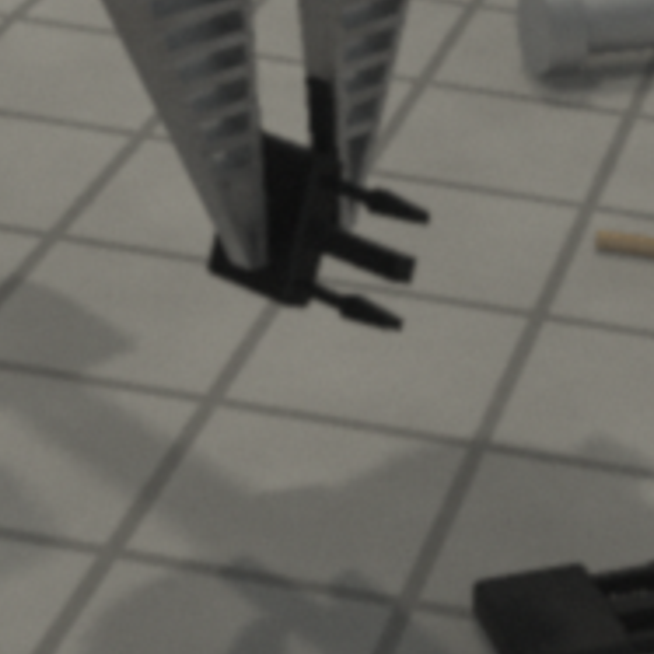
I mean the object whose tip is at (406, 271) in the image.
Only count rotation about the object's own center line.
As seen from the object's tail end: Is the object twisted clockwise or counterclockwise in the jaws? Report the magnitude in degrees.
Counterclockwise, 24 degrees
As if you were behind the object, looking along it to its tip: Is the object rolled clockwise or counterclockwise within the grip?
Counterclockwise
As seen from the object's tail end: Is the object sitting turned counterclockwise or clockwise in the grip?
Counterclockwise
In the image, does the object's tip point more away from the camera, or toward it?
Toward
